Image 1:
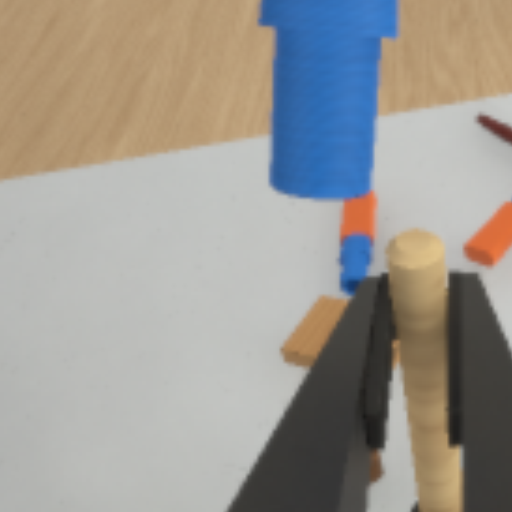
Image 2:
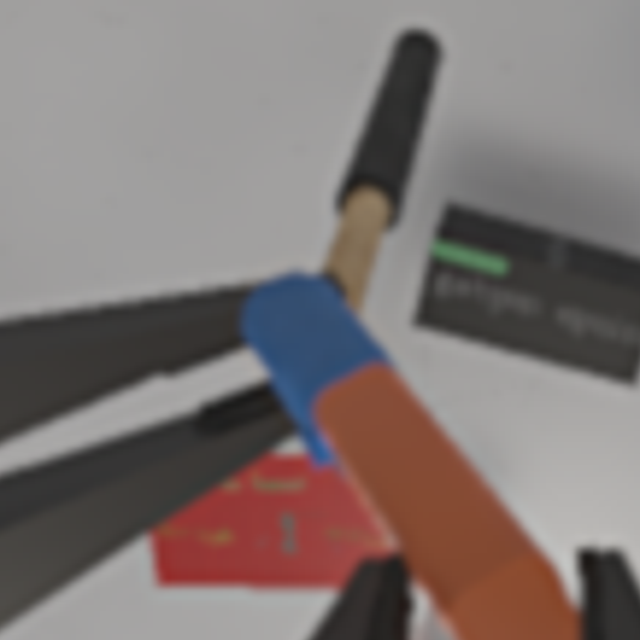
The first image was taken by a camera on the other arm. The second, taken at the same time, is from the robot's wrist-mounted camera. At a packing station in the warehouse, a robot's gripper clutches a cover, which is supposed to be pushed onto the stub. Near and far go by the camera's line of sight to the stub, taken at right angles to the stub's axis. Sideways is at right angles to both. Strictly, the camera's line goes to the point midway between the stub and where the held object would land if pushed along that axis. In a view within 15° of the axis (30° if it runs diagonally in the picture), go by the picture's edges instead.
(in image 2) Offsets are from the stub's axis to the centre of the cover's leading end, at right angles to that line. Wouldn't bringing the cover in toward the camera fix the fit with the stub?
No
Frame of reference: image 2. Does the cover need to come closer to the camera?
No.
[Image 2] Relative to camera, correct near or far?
Far
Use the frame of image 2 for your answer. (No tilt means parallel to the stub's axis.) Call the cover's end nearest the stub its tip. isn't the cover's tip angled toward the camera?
no
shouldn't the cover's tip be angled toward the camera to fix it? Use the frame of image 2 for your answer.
yes
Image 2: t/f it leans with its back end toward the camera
true
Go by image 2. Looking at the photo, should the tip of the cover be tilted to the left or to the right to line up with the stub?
To the right.
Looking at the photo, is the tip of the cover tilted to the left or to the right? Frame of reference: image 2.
To the left.
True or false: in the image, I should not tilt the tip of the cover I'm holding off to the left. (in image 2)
True
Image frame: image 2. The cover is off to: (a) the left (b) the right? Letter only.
a
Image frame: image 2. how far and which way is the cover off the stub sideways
5.4 mm left
